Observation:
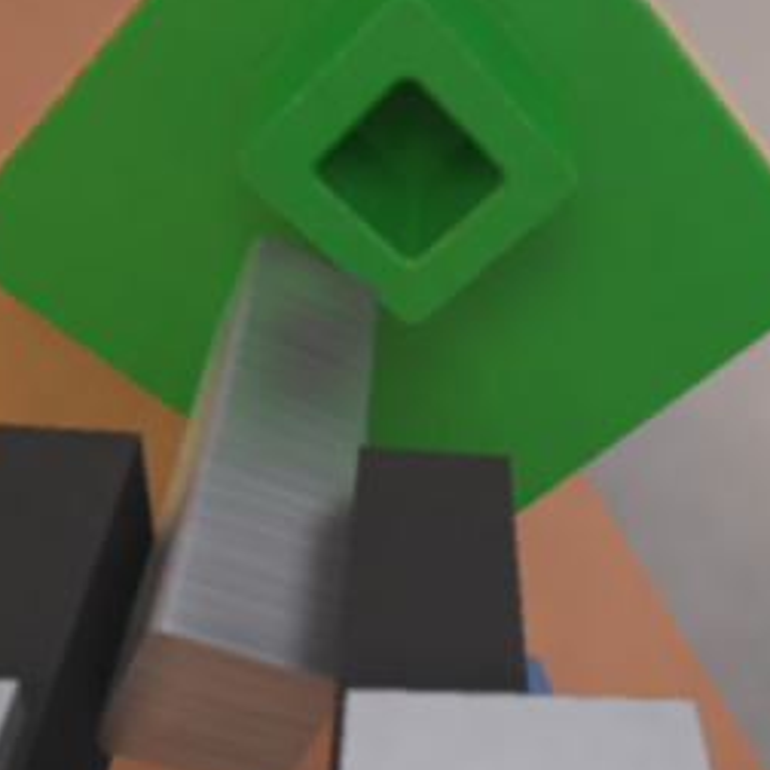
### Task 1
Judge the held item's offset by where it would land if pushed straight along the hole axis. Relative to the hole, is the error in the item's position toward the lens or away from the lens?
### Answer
Away from the lens

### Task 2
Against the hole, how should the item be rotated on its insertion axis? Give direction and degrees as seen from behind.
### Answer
Clockwise 19°

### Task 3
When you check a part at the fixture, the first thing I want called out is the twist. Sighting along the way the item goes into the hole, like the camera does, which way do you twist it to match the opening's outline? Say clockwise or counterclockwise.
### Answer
clockwise

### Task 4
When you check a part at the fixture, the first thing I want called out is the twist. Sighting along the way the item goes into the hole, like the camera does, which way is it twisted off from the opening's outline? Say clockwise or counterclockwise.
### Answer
counterclockwise

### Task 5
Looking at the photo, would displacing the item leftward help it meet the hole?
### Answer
No

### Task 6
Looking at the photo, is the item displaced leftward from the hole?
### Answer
Yes

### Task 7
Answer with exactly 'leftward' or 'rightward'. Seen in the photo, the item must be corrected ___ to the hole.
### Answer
rightward

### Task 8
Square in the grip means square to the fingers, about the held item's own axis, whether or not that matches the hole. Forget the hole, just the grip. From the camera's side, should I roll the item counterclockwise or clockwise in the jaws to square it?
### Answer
counterclockwise

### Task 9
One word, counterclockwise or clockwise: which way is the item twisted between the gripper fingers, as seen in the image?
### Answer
clockwise

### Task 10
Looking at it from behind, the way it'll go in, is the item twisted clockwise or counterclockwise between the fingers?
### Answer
clockwise
